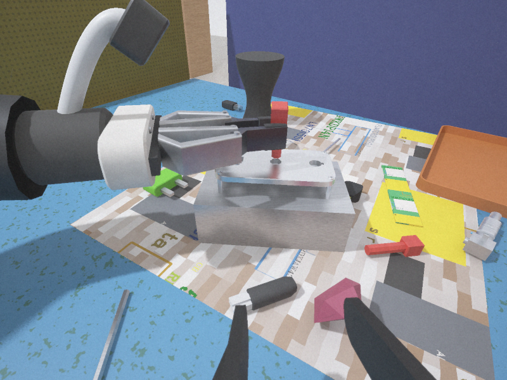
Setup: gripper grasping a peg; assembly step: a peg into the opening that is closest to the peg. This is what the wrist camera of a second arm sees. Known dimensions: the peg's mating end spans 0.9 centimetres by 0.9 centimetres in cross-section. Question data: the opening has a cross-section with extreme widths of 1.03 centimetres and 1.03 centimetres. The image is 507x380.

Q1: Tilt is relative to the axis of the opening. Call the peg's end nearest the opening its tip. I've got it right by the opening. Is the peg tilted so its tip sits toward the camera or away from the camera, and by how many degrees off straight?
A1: Tip away from the camera, 7.5°
